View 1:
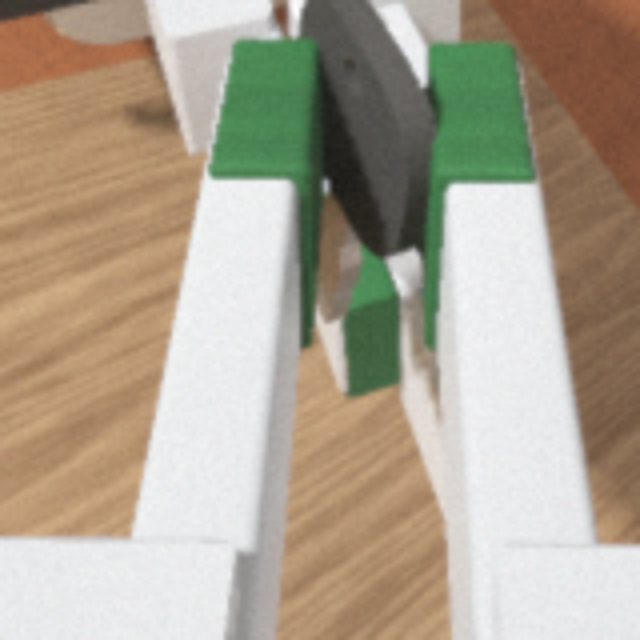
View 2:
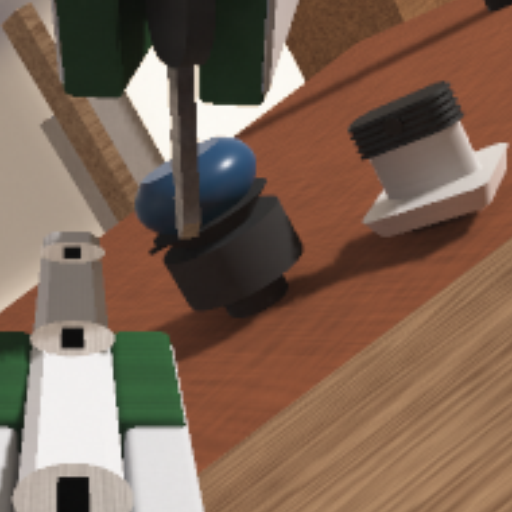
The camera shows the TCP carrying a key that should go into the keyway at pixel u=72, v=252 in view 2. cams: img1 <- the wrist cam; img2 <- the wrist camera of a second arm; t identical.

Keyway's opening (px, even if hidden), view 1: (537, 518)
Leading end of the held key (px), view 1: (331, 315)
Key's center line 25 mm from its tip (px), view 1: (350, 196)
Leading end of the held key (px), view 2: (187, 236)
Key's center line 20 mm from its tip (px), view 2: (181, 102)
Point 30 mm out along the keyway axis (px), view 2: (72, 88)
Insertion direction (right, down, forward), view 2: [0.00, 0.92, 0.40]
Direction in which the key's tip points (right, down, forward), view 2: [0.11, 0.90, 0.43]
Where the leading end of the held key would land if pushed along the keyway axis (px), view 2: (183, 308)
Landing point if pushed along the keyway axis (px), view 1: (332, 356)

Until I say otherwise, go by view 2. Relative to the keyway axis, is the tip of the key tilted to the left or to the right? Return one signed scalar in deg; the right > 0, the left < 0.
6

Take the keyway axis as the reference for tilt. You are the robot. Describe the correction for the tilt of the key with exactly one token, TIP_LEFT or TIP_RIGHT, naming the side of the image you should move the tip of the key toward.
TIP_LEFT

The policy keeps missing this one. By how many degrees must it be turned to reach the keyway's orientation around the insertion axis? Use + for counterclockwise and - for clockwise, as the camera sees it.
-7°

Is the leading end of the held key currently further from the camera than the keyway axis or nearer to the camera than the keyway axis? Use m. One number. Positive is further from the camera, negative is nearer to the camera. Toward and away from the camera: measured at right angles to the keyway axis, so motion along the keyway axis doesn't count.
-0.0263

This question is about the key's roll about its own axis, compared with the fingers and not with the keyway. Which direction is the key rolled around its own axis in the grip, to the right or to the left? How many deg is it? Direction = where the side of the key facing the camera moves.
27 degrees right

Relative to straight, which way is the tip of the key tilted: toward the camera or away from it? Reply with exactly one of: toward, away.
away

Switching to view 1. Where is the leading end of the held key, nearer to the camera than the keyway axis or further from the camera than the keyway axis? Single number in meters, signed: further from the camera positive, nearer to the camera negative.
0.0162

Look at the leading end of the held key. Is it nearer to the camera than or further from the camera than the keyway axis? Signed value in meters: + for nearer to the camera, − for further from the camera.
-0.0162
